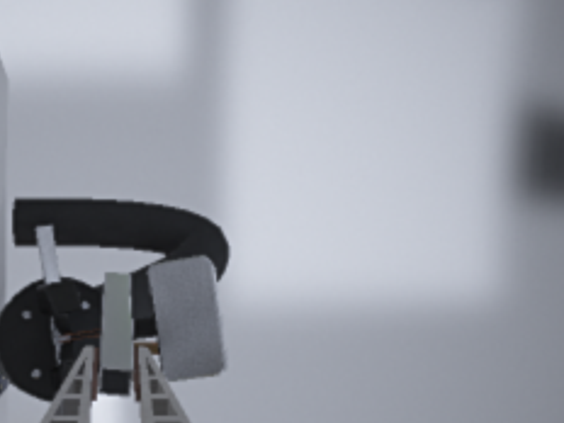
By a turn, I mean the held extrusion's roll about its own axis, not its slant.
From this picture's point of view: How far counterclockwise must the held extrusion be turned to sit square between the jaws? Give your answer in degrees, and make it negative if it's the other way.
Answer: +6

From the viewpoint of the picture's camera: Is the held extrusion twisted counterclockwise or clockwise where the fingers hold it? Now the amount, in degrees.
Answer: Clockwise, 6°

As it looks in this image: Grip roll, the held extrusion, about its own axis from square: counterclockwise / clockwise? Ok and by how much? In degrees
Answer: Clockwise, 6°

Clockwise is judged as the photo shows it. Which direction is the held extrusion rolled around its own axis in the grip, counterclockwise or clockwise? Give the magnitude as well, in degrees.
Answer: Clockwise, 6°
